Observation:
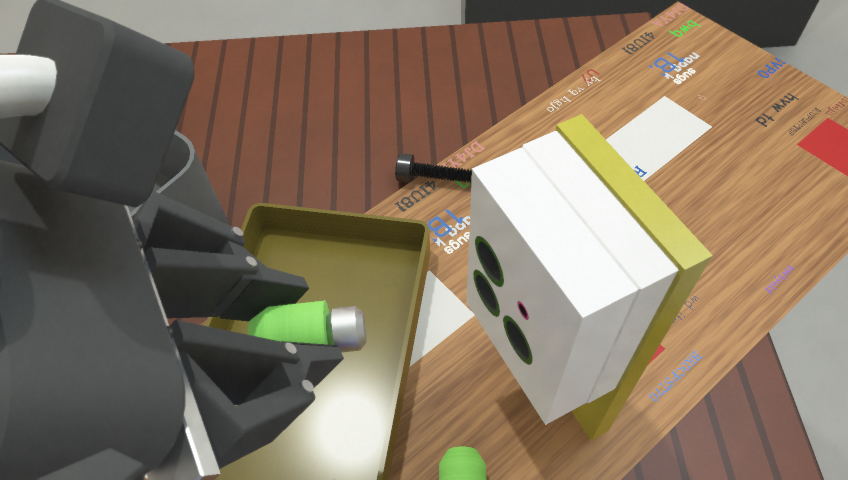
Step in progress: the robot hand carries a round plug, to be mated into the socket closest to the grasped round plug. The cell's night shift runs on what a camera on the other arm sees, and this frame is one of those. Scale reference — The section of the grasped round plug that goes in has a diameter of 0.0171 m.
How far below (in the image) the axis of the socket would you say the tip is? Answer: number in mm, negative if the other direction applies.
2.6
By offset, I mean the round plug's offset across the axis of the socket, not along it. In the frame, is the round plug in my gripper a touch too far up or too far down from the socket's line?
down
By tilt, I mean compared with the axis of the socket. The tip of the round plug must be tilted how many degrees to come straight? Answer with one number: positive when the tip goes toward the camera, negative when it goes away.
-10.4°
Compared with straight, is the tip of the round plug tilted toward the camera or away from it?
The tip is tilted 10.4° toward the camera.
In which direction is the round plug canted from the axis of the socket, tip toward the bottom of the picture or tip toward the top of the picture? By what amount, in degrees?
Down, 18.8 degrees
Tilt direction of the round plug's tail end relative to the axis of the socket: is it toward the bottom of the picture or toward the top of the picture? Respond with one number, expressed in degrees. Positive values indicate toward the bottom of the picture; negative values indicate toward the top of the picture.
-18.8
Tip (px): [364, 327]
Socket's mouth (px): [489, 261]
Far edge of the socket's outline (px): [483, 264]
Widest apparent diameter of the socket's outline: 43 px
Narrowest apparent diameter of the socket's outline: 14 px
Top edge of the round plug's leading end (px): [362, 311]
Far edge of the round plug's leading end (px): [365, 327]
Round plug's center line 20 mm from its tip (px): [312, 333]
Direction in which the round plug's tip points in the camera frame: [0.99, -0.11, 0.02]
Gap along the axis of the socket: 55.9 mm
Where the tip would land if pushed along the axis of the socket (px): [490, 268]
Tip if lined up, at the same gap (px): [362, 320]
